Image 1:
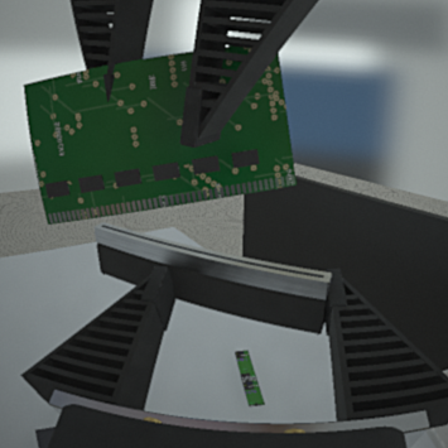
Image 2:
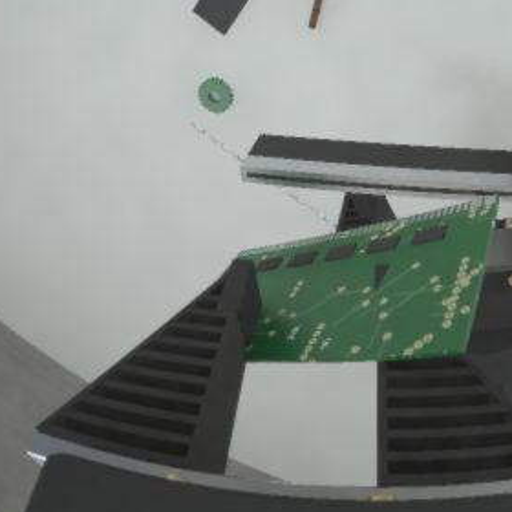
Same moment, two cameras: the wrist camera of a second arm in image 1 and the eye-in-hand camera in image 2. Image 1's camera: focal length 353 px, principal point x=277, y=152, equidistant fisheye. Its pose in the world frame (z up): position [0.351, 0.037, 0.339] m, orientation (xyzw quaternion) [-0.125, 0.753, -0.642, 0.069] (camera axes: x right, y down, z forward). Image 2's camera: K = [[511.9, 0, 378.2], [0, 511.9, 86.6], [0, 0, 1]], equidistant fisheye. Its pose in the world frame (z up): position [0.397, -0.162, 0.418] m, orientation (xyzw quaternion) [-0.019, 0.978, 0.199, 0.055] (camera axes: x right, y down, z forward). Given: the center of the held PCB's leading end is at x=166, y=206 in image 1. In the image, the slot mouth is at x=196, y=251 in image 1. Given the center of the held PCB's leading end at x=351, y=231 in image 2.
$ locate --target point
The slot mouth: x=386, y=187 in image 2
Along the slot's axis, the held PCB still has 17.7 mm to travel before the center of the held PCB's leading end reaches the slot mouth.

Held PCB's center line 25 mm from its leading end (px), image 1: x=153, y=137
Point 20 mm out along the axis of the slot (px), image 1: x=194, y=200
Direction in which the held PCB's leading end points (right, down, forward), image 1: [0.14, 0.98, 0.12]
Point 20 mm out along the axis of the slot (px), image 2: x=379, y=226
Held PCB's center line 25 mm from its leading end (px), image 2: x=318, y=286
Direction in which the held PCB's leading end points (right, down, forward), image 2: [0.31, -0.38, 0.87]
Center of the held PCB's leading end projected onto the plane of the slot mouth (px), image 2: x=359, y=197
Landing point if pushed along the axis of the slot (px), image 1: x=168, y=251

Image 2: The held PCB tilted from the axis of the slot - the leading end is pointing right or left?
Right

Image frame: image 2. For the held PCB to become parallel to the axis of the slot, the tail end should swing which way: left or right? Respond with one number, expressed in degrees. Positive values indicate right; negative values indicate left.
12

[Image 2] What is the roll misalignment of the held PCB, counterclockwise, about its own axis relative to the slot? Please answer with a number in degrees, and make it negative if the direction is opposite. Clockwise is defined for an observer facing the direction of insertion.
28

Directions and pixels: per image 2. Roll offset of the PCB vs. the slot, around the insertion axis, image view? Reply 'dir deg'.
ccw 28

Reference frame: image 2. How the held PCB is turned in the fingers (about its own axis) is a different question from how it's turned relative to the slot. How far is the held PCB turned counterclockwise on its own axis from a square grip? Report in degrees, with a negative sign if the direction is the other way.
28

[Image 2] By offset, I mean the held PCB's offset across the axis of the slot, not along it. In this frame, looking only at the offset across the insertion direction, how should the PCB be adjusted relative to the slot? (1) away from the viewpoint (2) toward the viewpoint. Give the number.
2

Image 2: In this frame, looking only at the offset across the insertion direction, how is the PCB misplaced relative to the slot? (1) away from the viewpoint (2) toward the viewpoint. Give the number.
1

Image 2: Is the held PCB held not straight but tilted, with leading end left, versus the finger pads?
No

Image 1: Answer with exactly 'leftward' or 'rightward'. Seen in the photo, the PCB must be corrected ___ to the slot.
rightward

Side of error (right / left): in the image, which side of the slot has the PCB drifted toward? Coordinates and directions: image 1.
Left
